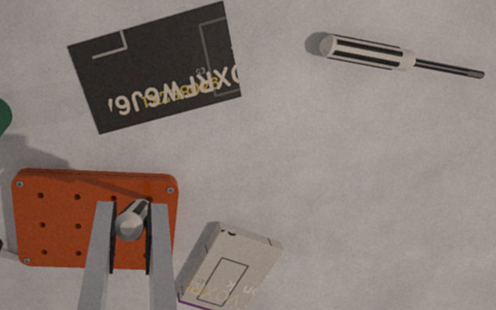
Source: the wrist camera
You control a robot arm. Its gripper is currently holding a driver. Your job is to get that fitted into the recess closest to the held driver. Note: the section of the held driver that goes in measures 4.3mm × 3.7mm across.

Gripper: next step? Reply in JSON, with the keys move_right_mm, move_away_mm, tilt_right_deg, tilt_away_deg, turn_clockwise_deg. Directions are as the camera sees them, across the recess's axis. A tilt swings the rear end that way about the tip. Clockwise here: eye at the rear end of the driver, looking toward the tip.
{"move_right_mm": 0.3, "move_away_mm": 0.6, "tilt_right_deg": 5, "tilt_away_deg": 26, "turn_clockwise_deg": 0}
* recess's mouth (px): [149, 199]
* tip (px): [149, 199]
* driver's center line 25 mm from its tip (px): [145, 205]
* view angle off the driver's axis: 8°
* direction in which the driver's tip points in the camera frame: [0.08, 0.00, 1.00]
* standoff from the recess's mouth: 0.9 mm
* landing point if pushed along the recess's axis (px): [149, 199]
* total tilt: 26°
